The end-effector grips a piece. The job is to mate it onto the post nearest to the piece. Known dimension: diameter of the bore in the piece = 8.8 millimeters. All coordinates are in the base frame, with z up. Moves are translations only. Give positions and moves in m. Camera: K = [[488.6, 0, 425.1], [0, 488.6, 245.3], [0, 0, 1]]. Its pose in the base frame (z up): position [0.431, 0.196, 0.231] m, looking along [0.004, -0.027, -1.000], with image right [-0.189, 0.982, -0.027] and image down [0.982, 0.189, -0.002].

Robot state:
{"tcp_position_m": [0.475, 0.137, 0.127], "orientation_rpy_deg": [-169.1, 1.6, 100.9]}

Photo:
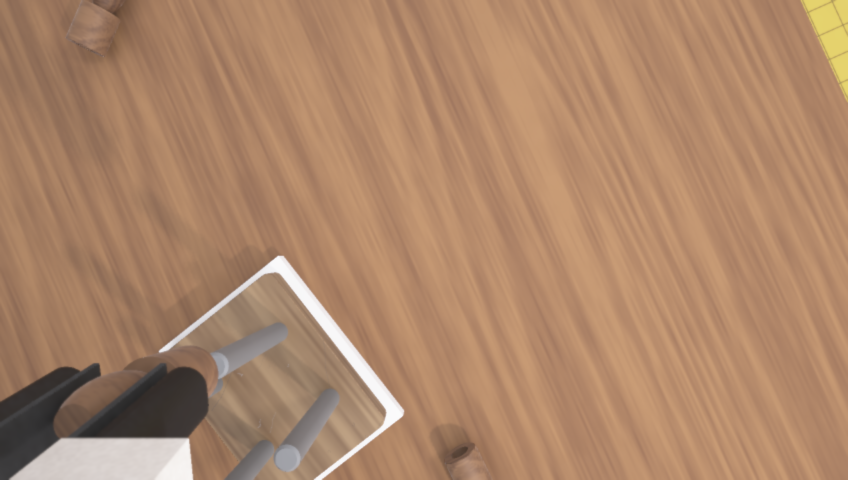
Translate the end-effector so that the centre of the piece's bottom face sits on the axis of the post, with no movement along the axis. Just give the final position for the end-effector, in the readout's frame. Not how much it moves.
[0.479, 0.134, 0.127]

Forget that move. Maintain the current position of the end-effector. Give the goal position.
[0.475, 0.137, 0.127]
